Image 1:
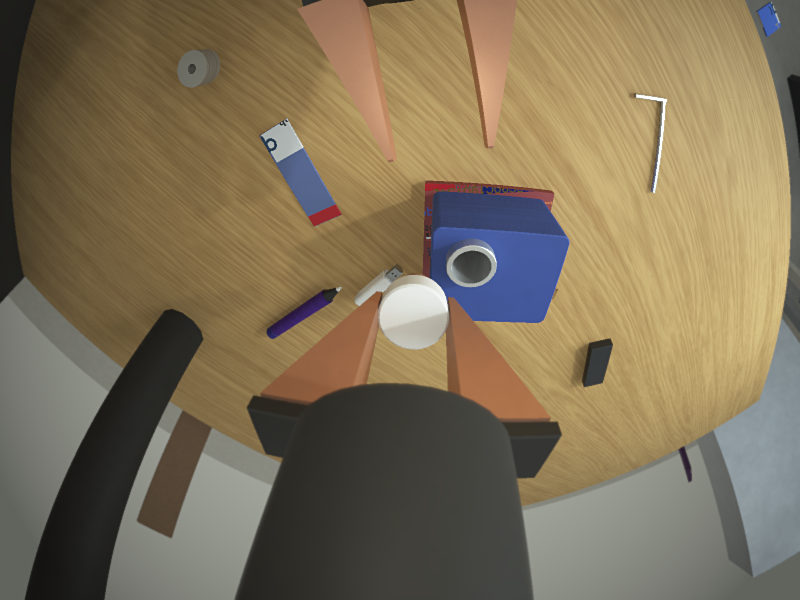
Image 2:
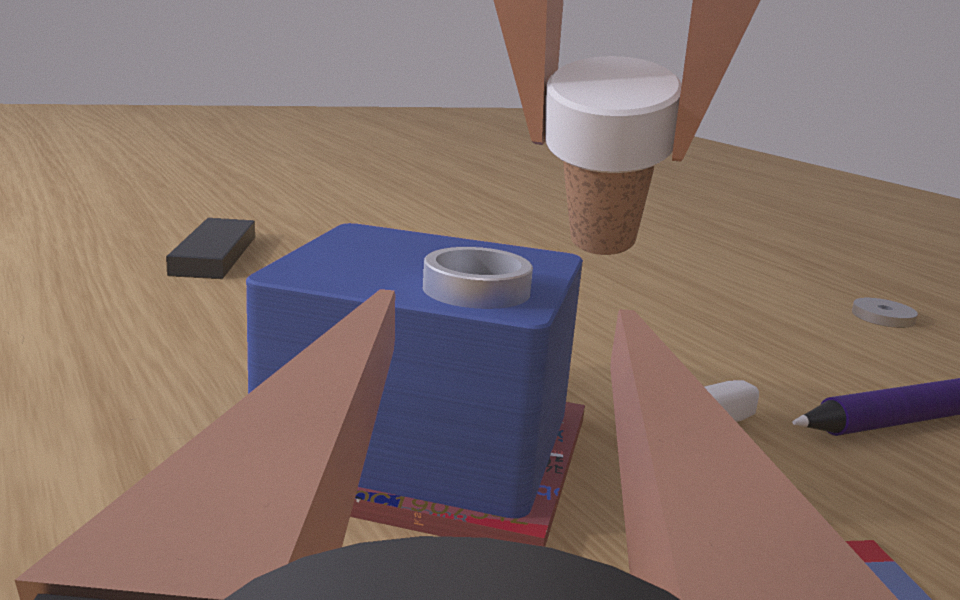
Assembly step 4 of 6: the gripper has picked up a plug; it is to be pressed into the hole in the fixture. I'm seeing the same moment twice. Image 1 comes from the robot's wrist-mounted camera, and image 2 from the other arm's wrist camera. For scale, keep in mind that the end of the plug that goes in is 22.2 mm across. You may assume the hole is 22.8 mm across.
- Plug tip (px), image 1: (415, 287)
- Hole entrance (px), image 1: (471, 267)
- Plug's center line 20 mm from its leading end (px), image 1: (414, 300)
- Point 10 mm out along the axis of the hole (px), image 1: (473, 278)
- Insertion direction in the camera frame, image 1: [0.08, -0.64, 0.77]
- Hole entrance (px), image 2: (478, 261)
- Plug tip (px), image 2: (603, 236)
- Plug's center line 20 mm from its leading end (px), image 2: (608, 169)
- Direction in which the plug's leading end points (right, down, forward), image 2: [0.03, 0.78, 0.62]
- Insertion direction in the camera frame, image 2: [-0.07, 0.94, 0.33]
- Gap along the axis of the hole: 9 mm
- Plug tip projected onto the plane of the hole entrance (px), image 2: (599, 269)
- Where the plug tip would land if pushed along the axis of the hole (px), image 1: (416, 277)

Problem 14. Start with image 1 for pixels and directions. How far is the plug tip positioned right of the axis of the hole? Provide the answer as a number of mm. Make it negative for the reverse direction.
-32

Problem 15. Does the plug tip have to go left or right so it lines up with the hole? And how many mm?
32 mm right

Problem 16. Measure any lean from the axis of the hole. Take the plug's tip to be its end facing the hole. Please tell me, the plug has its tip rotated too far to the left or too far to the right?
Too far to the left.

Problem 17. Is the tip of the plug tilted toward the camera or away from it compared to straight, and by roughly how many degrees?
Away from the camera, 20°

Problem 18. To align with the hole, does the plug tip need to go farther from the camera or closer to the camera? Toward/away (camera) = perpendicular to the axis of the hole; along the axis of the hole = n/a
Closer

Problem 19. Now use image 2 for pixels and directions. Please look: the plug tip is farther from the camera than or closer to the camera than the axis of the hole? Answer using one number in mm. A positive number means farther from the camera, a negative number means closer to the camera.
+4

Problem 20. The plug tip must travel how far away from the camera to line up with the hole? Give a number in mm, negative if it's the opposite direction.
-4
